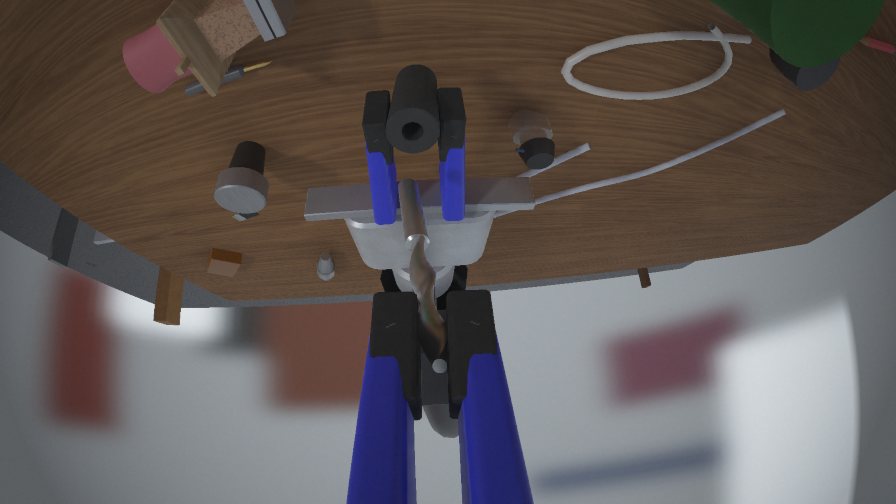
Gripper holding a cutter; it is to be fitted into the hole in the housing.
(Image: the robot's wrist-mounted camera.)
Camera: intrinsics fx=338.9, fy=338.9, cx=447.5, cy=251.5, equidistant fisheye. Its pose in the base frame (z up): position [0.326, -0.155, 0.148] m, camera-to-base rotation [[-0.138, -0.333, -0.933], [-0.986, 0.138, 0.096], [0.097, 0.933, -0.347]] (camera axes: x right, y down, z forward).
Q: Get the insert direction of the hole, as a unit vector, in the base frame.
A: [-0.32, 0.00, -0.95]

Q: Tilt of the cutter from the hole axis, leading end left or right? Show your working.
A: Leading end at [407, 185]
50 mm back along its center line: [428, 307]
If it were straight, that would be at [402, 323]
The difference has a component of 25.4 px right
At about 4.35 px/mm, that's 25.4 / 4.35 = 5.8 mm
Its tail end leans asin(5.8 / 50) = 7° that way, so its leading end points left
Answer: left

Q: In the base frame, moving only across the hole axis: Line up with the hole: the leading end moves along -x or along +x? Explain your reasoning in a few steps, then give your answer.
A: Move right ≈ 0.5 mm, along [-0.27, -0.96, 0.09]
Move farther from the camera ≈ -16.1 mm, along [-0.91, 0.28, 0.31]
x: 0.5 × -0.27 + -16.1 × -0.91 = 14.5 mm
Answer: +x

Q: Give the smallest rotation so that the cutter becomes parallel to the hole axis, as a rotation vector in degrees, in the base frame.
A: [-8, -6, 3]

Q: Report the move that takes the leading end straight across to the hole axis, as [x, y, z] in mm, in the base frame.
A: [14.5, -5.0, -4.9]

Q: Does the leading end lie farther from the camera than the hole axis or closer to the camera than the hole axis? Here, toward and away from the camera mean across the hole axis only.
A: farther

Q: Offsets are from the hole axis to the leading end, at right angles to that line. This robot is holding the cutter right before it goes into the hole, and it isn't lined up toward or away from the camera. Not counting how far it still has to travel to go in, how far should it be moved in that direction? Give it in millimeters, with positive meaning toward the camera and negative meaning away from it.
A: +16.1 mm

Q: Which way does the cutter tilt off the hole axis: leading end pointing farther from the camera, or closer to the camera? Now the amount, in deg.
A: farther, 8°

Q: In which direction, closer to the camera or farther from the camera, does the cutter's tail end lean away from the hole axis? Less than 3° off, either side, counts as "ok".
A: closer
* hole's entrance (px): [412, 132]
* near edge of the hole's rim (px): [413, 122]
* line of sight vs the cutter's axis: 33°
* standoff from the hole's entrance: 7.9 mm
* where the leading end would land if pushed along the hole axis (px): [408, 171]
